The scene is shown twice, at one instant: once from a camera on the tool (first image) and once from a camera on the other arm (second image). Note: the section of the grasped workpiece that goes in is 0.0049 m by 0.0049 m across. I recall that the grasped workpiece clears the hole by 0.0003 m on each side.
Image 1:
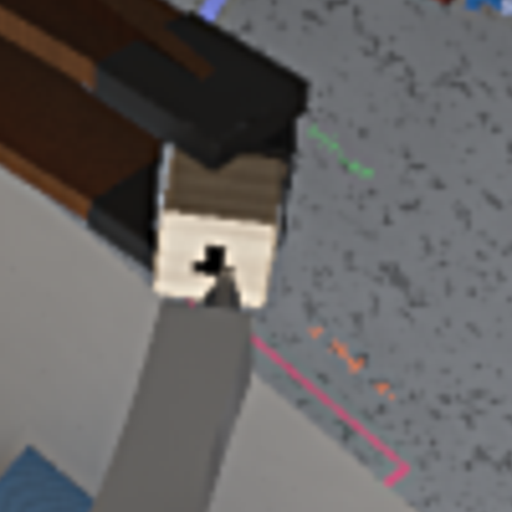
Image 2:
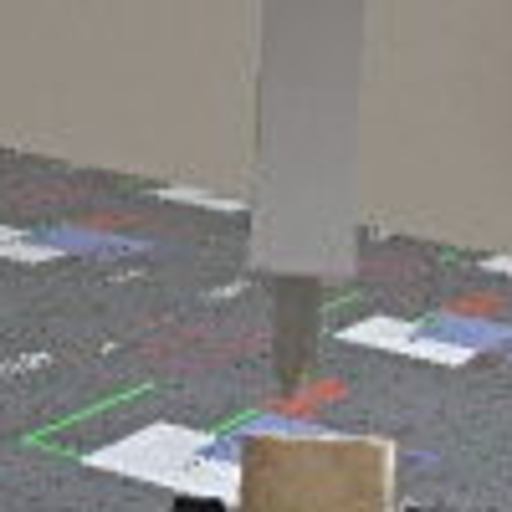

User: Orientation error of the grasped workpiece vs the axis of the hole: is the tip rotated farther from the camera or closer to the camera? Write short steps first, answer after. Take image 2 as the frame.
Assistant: Tip at [291, 390]
30 mm back along its center line: [306, 120]
If it were straight, that would be at [306, 130]
The difference has a component of 11.7 px closer to the camera
At about 3.02 px/mm, that's 11.7 / 3.02 = 3.9 mm
Its rear end leans asin(3.9 / 30) = 7° that way, so its tip points farther from the camera
Answer: farther
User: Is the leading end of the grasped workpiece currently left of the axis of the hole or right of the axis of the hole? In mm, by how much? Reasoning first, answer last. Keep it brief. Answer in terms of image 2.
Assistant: Tip at [291, 390], hole at [318, 445]
Gap along the axis ≈ 6.2 mm
Pushed straight in, it lands at [288, 446]
Its miss has a component of 29.4 px left
Scale that way ≈ 9.2 px/mm
Offset = 29.4 / 9.2 = 3.2 mm
Answer: left, 3.2 mm
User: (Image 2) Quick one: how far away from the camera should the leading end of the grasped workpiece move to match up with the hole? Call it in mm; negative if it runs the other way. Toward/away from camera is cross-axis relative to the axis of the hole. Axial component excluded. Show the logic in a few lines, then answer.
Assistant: Image 2: tip at [291, 390], hole at [318, 445]
Image 1: tip at [227, 276], hole at [214, 260]
Let g be the gap along the axis, d the offset away from image 2's camera, and s the offset to the right in image 2
s ≈ -3.2 mm
In image 2 it looks 5.8 mm out along the axis: 0.99 g - 0.14 d = 5.8
In image 1 it looks 2.0 mm across the axis (right is positive): 1.0 d + 0.01 s = 2.0
Solving: g = 6.1 mm, d = 2.0 mm
Answer: -2.0
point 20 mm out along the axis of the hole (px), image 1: [200, 365]
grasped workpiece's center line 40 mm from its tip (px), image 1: [156, 501]
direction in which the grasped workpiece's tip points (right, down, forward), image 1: [0.23, -0.75, 0.62]
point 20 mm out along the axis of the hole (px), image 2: [327, 265]
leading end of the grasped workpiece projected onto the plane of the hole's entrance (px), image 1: [231, 245]
